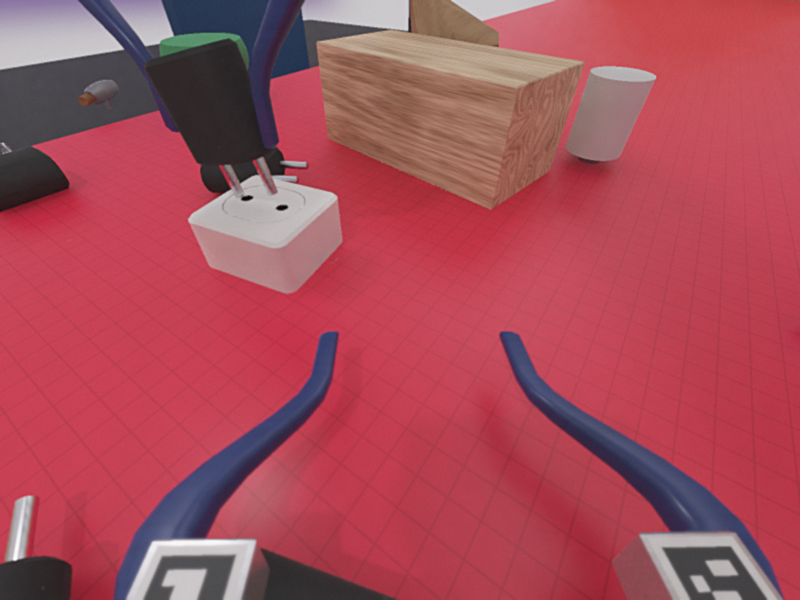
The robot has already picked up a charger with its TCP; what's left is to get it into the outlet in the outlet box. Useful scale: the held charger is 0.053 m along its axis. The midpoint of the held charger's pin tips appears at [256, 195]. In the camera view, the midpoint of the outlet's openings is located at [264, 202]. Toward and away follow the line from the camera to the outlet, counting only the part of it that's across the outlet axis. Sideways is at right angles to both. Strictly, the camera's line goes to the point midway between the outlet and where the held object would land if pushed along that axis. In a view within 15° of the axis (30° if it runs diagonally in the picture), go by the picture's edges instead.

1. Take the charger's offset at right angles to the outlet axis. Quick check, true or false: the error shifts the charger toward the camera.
False
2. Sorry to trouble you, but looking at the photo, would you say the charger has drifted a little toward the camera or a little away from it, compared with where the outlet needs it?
away
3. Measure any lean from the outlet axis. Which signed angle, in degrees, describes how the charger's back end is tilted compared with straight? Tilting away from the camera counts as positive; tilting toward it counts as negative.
+9°
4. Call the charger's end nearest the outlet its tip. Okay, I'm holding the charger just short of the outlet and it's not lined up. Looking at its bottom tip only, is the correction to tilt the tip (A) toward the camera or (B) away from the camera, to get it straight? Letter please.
B
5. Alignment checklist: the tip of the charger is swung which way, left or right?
right
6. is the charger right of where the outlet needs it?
no
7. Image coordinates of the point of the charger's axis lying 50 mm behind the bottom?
[192, 60]
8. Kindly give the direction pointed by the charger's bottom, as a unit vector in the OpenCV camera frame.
[0.21, 0.76, 0.62]
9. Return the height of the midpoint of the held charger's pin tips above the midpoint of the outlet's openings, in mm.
2.7 mm
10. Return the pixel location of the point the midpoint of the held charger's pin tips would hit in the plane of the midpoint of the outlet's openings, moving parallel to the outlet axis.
[258, 200]
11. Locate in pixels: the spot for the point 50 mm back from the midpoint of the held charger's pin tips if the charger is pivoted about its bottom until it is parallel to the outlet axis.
[217, 59]
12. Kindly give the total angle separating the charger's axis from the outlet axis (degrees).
13°
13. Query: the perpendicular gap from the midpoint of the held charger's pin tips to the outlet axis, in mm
3.6 mm
